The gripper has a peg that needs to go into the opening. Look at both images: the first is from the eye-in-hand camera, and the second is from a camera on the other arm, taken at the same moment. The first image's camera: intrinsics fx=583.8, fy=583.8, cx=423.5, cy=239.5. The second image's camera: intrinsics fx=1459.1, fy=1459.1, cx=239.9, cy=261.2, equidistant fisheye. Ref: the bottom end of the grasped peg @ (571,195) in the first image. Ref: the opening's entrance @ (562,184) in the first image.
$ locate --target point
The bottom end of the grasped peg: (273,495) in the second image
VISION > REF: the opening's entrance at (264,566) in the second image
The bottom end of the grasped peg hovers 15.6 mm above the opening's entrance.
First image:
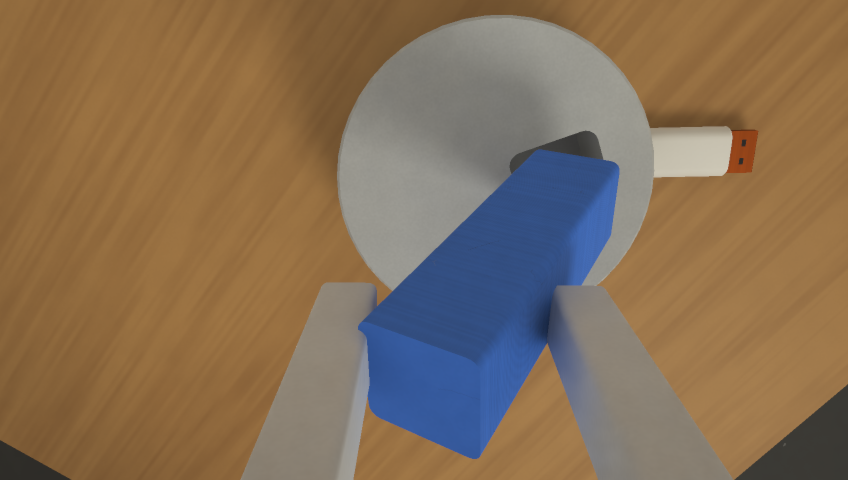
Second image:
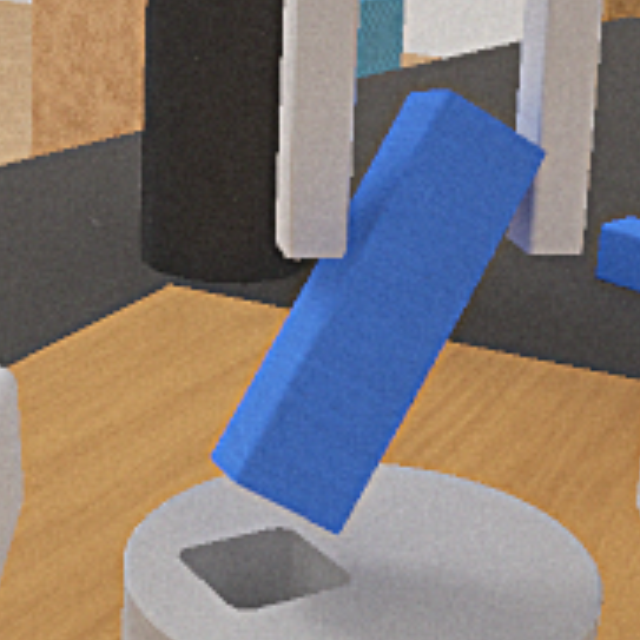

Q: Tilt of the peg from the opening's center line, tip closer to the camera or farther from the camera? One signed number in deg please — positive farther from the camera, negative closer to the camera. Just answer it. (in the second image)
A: -20
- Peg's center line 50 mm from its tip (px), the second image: (403,258)

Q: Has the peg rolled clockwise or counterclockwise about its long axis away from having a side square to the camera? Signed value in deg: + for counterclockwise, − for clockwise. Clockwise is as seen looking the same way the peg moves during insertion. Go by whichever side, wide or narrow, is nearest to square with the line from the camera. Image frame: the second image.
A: 19

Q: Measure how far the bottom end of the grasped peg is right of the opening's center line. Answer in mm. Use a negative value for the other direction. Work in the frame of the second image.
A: 1
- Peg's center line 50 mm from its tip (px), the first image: (492,297)
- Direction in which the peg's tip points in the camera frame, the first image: [0.51, -0.47, 0.72]

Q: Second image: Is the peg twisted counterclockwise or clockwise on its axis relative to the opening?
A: Clockwise

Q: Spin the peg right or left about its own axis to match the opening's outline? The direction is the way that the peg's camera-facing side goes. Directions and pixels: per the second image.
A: Right
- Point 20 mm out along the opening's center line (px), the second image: (268,472)
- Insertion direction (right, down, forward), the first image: [0.01, -0.33, 0.94]
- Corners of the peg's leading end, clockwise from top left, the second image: (207,455), (308,506), (342,537), (233,482)
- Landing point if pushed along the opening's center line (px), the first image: (559,181)
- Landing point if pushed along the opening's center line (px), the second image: (269,568)
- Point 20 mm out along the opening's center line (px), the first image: (578,202)
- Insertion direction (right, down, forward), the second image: [-0.04, 0.95, 0.29]

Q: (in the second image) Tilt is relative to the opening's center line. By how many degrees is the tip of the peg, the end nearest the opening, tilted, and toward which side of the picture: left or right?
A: 26° to the left

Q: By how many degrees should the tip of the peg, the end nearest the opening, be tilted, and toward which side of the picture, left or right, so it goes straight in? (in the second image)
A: 26° to the right

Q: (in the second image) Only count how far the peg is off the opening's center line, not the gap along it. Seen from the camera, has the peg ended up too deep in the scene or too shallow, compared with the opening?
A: Too shallow

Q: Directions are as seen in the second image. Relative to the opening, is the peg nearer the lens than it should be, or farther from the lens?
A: Nearer

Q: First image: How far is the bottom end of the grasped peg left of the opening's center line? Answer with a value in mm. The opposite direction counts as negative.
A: 1

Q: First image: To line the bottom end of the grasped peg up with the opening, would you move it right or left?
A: Right
